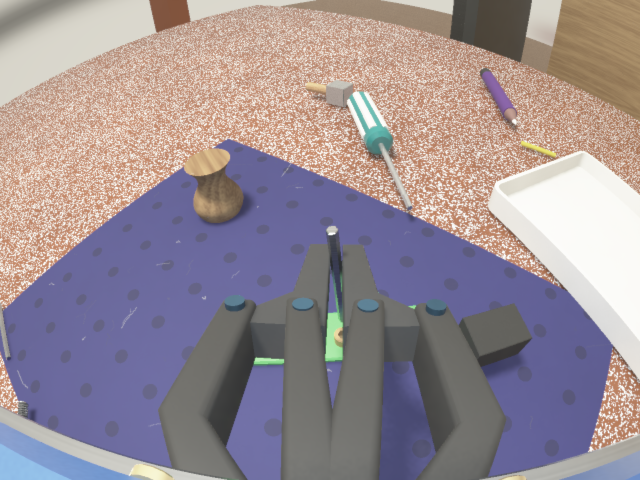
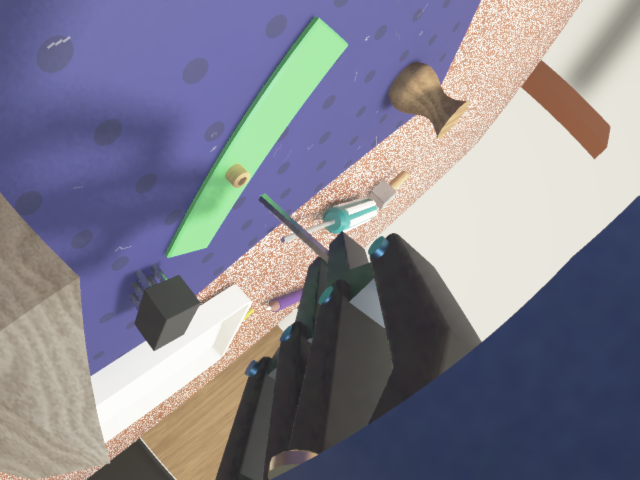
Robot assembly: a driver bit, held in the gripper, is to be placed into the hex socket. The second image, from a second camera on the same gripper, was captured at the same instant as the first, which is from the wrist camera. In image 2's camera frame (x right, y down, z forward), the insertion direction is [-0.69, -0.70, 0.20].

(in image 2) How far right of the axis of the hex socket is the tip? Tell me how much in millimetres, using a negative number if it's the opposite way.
1
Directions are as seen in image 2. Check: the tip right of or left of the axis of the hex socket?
Right
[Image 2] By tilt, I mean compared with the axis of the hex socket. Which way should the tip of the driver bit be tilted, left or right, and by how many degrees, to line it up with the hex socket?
Right, 3 degrees
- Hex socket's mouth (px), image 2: [242, 181]
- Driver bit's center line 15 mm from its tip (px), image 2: [292, 225]
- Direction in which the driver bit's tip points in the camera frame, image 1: [0.11, 0.67, 0.73]
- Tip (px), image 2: [261, 197]
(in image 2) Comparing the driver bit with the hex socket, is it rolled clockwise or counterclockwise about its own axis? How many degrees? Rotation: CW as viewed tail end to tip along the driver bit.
Can't tell exactly from this view: somewhere between 20 deg clockwise and 10 deg counterclockwise. A closer look or another angle would help.
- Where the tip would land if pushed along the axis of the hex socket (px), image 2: [246, 181]
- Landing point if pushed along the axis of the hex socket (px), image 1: [342, 329]
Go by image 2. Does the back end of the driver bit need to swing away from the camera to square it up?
Yes
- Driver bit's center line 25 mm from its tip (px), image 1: [338, 282]
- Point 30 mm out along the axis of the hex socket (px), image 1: [343, 293]
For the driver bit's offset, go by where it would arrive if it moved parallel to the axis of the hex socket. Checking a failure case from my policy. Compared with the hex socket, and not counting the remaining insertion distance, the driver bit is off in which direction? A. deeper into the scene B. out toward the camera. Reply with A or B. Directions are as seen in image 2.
A
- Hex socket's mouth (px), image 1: [342, 334]
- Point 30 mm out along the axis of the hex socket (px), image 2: [301, 242]
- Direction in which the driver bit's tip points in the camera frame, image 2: [-0.72, -0.65, 0.23]
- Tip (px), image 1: [342, 319]
